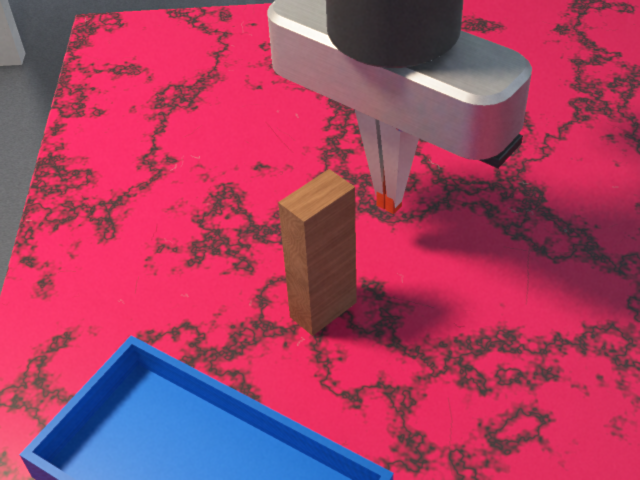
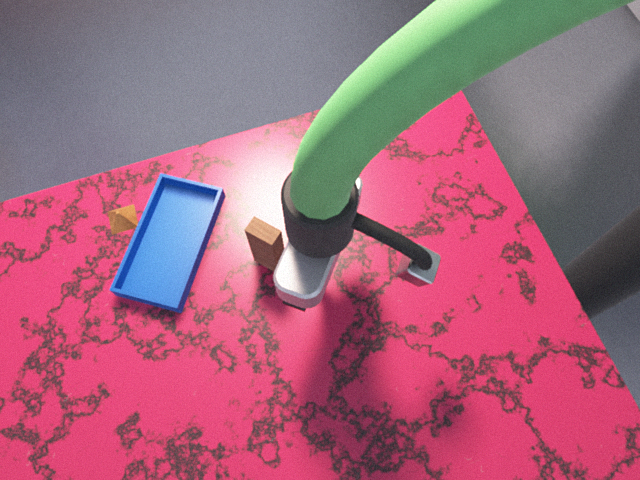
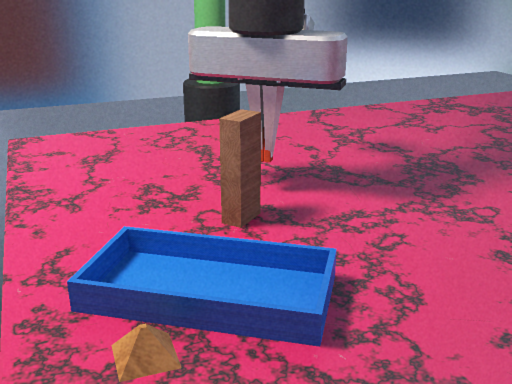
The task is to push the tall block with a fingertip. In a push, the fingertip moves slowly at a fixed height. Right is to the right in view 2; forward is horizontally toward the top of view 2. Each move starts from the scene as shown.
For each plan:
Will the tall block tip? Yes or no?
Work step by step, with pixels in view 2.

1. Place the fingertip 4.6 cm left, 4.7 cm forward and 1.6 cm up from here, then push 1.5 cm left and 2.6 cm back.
Center of mass: (266, 246)
Path: (277, 224) to (262, 246)
The push is 4.7 cm up, and the edge of the base is 0.9 cm past the center of mass.
Tipping takes table friction over about 0.2, and most tables have more.
Answer: Yes

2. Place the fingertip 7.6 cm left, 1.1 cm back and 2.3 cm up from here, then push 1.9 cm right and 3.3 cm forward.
Center of mass: (266, 246)
Path: (246, 272) to (266, 242)
The push is 5.3 cm up, and the edge of the base is 0.9 cm past the center of mass.
Tipping takes table friction over about 0.2, and most tables have more.
Answer: Yes
